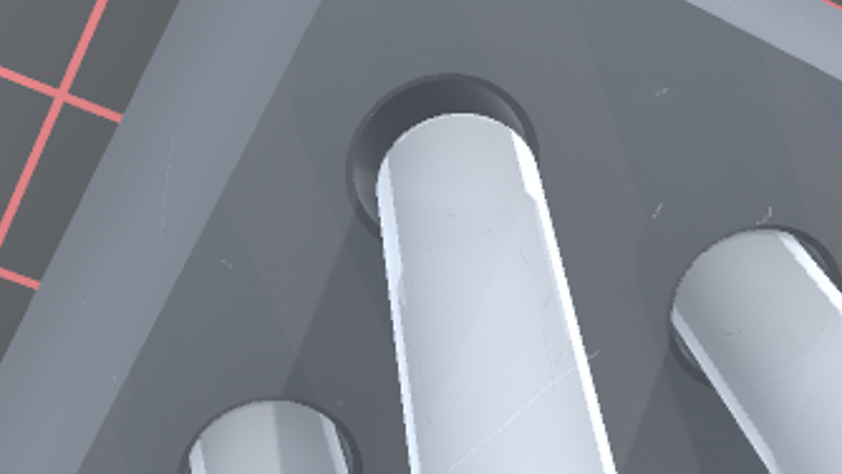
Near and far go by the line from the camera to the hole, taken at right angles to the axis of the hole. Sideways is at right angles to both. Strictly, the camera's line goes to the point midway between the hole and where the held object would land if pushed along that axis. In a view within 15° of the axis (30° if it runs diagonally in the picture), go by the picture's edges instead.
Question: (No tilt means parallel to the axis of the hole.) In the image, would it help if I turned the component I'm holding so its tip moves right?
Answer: No
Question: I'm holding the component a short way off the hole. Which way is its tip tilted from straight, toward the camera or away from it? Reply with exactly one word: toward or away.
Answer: toward
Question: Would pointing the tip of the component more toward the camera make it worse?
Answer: Yes
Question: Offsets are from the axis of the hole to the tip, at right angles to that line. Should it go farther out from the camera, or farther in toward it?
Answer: Farther in toward the camera, 0.9 mm.
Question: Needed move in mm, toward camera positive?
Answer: 0.9 mm
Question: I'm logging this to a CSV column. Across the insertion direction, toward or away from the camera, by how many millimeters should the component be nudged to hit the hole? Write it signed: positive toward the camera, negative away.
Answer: 0.9
